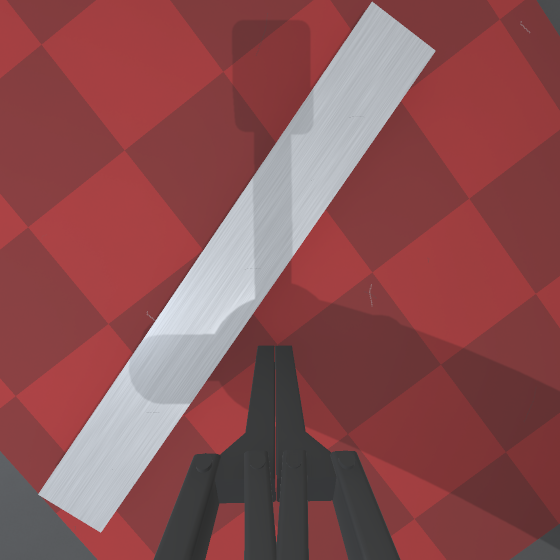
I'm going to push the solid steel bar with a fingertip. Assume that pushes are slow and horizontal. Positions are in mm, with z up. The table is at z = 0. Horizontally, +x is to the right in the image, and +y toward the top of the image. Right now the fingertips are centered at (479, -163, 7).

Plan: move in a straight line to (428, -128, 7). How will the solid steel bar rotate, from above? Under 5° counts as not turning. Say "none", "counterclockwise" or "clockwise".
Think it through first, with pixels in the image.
The push goes from (274, 356) to (159, 279).
In the image, it goes mostly left.
The center of mass is at (231, 280).
The push's line passes below the center of mass.
Pushing left, below the center of mass, turns it clockwise.
Answer: clockwise
